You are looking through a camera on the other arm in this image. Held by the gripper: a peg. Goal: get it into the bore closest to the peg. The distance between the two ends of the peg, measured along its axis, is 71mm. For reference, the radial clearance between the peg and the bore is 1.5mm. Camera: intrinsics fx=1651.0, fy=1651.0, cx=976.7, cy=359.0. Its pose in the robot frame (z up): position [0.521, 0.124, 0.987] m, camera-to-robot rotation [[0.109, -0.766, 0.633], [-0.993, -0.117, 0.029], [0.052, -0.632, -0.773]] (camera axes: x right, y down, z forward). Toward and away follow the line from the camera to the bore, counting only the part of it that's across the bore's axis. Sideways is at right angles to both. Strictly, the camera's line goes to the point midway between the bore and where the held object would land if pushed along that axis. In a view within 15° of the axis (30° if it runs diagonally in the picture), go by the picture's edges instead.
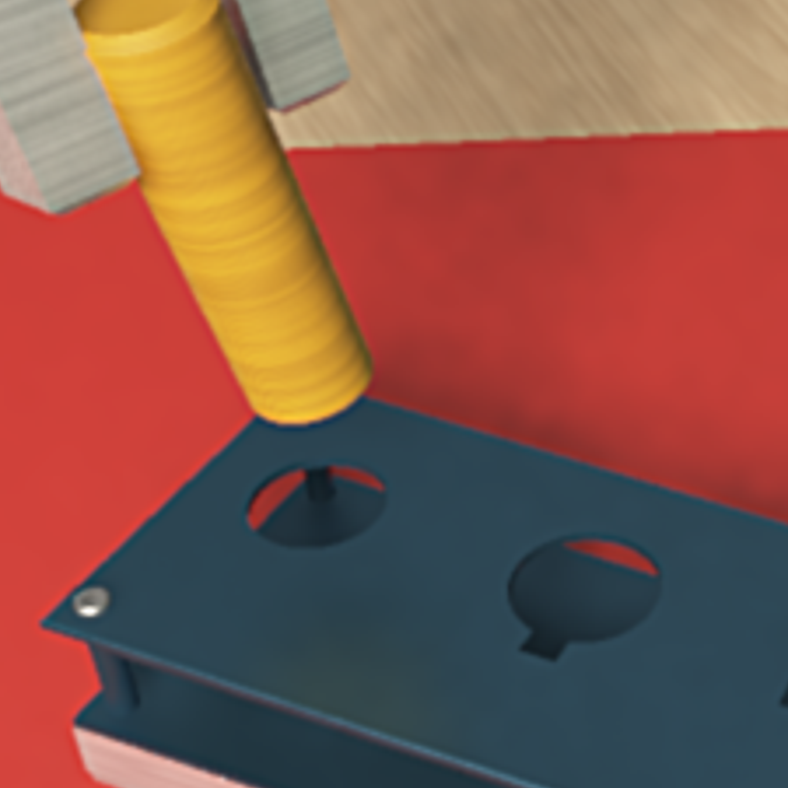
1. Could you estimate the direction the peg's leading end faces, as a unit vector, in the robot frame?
[-0.08, -0.10, -0.99]

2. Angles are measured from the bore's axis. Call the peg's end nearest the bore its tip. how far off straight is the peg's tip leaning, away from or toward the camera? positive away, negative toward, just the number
+3°

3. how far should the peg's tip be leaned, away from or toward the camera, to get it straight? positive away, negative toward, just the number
-3°

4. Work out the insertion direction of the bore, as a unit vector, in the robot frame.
[-0.22, 0.04, -0.97]

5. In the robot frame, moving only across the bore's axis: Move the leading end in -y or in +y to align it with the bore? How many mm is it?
3.7 mm +y

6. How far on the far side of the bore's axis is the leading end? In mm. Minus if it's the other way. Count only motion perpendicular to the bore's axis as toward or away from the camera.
-3.3

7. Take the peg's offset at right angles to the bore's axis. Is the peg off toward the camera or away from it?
toward

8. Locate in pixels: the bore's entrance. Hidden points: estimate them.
(318, 502)

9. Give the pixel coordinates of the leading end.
(314, 385)

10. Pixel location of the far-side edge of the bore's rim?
(311, 459)

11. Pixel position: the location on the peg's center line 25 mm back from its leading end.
(260, 269)

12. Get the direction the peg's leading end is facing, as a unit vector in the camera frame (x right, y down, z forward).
[0.04, 0.70, 0.71]

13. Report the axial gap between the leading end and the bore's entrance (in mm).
27.9

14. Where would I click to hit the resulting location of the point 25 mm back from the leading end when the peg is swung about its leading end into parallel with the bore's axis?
(293, 256)

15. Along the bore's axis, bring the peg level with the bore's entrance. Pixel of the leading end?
(336, 512)
